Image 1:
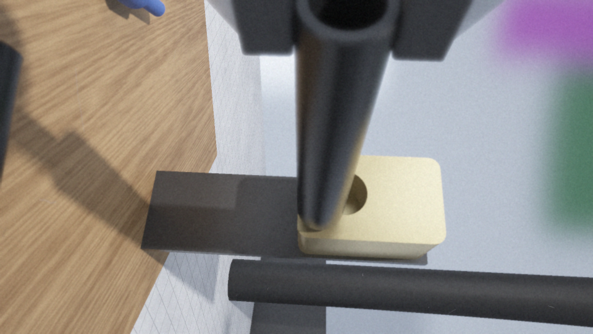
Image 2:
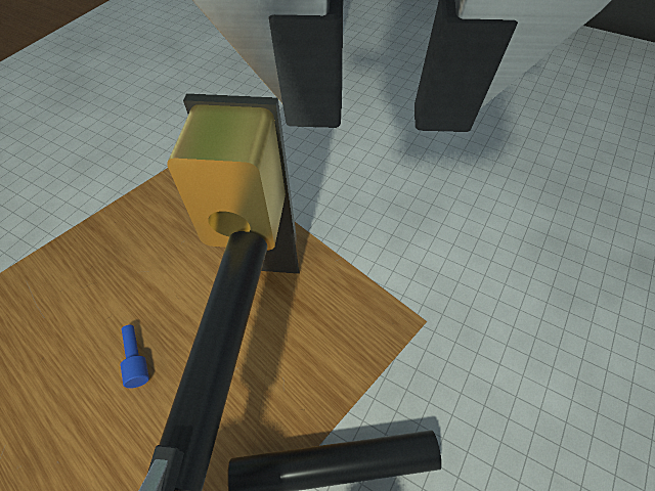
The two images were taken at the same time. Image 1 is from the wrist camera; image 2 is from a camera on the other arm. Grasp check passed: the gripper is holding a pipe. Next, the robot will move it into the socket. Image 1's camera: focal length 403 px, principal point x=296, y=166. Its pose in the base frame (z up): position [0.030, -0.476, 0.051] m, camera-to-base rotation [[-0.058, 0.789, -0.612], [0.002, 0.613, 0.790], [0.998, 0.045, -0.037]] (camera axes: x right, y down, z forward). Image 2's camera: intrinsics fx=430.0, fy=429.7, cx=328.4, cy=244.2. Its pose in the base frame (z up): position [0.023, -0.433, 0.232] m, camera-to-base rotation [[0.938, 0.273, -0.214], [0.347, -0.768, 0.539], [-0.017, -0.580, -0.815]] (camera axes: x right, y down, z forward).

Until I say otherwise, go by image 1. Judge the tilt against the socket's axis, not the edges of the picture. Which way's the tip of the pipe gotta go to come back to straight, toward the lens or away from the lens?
Away
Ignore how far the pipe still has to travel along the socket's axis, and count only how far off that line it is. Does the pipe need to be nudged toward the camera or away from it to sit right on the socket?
Away from it
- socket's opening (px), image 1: x=344, y=192
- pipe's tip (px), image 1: x=320, y=207
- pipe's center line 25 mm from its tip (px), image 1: x=323, y=185
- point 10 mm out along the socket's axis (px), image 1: x=346, y=184
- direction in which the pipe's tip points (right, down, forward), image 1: [0.01, 0.43, 0.90]
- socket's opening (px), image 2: x=229, y=224
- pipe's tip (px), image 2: x=248, y=243
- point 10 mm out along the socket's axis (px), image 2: x=224, y=241
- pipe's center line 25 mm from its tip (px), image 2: x=235, y=285
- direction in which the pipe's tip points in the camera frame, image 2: [0.14, -0.81, 0.58]
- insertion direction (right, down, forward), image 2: [0.10, -0.81, 0.58]
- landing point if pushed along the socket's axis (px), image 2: x=249, y=238
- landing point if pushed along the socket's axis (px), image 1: x=320, y=209
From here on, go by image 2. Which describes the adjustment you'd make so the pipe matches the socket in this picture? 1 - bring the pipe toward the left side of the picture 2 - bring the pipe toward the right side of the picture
1
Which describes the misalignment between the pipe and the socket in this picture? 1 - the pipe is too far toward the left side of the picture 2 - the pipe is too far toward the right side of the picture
2
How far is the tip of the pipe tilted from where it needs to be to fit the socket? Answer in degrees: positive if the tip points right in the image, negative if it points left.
+2°
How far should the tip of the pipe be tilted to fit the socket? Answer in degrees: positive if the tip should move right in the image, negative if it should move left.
-2°
